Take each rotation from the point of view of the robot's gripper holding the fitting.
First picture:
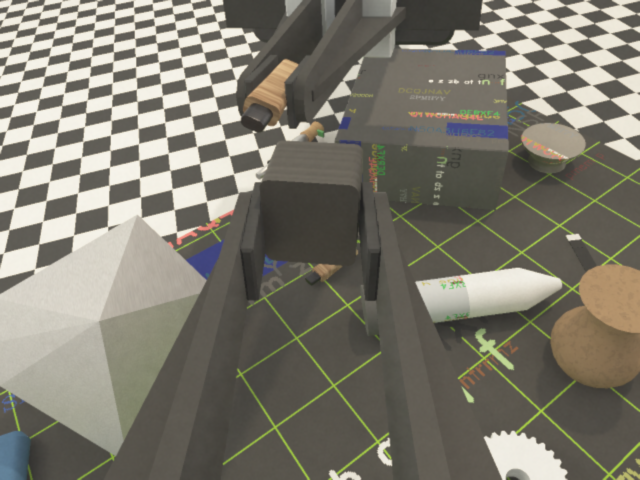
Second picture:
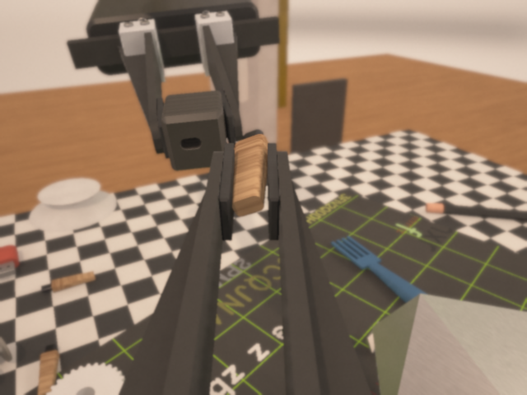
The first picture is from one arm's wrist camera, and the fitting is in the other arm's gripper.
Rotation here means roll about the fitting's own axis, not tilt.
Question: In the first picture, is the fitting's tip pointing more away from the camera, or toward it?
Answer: Toward
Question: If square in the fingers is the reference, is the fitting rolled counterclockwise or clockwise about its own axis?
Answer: Counterclockwise
